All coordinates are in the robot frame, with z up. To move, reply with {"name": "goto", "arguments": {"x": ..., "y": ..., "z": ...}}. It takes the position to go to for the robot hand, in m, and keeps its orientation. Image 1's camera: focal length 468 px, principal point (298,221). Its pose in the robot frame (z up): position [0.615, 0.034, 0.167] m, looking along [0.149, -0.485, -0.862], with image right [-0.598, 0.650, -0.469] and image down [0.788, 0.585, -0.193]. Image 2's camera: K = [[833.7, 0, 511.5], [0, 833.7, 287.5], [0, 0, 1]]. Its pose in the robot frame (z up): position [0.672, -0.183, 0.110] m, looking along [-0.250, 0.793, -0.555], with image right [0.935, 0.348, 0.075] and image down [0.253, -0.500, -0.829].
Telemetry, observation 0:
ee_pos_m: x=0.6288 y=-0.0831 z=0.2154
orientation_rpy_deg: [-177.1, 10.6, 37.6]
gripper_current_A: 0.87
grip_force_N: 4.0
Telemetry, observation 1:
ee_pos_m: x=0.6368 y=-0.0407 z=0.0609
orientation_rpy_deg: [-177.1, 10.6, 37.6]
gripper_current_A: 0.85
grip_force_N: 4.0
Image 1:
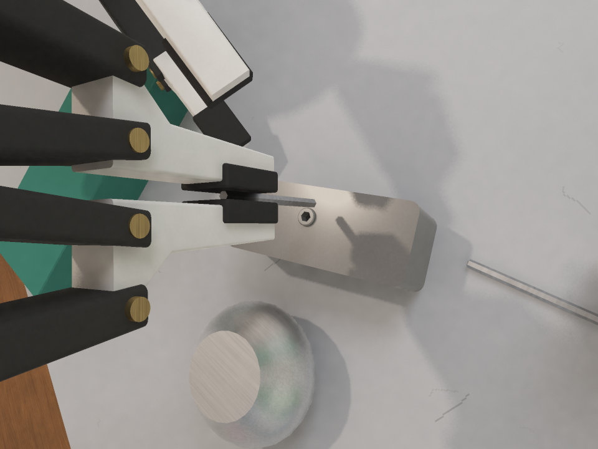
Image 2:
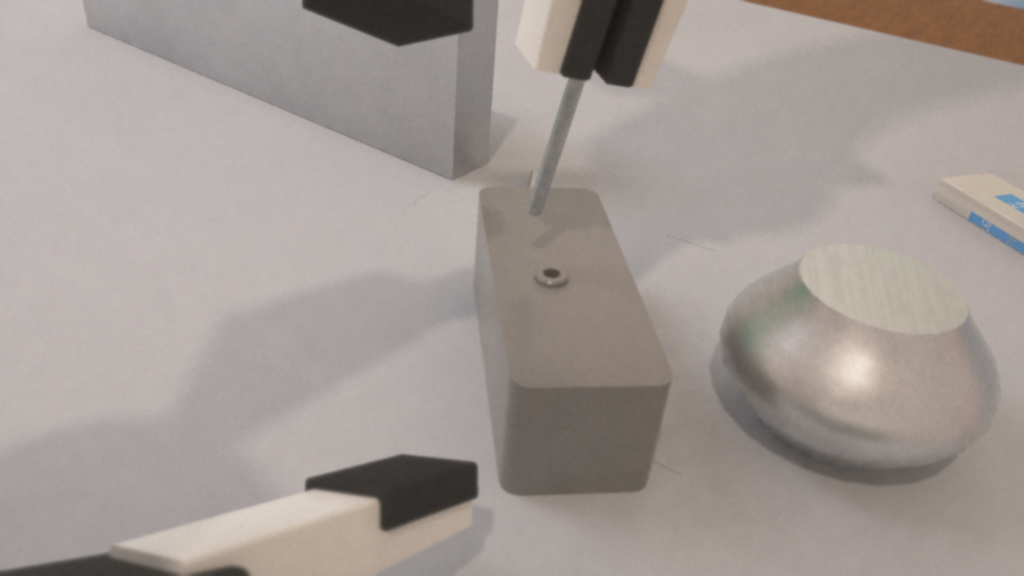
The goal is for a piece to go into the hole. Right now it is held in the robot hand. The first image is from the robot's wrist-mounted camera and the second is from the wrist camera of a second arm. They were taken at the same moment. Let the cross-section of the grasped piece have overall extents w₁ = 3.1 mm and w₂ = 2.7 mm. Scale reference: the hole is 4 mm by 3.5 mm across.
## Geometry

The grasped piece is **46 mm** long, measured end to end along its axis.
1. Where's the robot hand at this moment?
x=0.6368 y=-0.0407 z=0.0609

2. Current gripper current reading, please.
0.85 A

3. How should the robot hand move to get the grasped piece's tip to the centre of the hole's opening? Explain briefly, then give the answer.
Now at x=0.6368 y=-0.0407 z=0.0609
Move by x=0.0064 y=-0.0045 z=-0.0098
x: 0.6368 + 0.0064 = 0.6432
y: -0.0407 - 0.0045 = -0.0452
z: 0.0609 - 0.0098 = 0.0511
Answer: {"name": "goto", "arguments": {"x": 0.6432, "y": -0.0452, "z": 0.0511}}
